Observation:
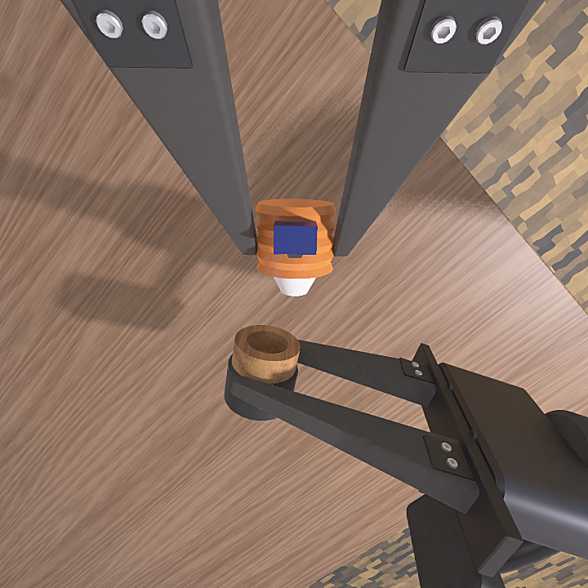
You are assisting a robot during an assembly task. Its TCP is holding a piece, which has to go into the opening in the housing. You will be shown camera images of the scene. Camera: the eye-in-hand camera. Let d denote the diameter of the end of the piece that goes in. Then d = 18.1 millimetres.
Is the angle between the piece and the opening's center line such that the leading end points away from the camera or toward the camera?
Toward
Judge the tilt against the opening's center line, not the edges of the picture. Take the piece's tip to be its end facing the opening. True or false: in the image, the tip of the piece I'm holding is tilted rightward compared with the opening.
True
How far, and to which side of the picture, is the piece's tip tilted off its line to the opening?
10° to the right
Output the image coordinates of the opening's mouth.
(267, 341)
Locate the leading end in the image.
(294, 291)
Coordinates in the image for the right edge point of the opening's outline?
(288, 345)
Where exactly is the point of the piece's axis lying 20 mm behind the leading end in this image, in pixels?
(295, 246)
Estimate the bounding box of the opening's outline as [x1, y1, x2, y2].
[247, 330, 288, 353]
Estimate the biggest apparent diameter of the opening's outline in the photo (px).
42
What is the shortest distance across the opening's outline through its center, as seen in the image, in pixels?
22
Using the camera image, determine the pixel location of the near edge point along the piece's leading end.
(293, 296)
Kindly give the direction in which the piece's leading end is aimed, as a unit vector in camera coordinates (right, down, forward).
[-0.02, 0.94, 0.35]
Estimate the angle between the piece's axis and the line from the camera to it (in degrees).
70
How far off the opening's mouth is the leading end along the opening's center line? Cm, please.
2.76 cm
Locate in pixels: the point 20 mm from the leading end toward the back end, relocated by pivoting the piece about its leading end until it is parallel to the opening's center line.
(303, 248)
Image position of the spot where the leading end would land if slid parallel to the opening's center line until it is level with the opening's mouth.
(283, 344)
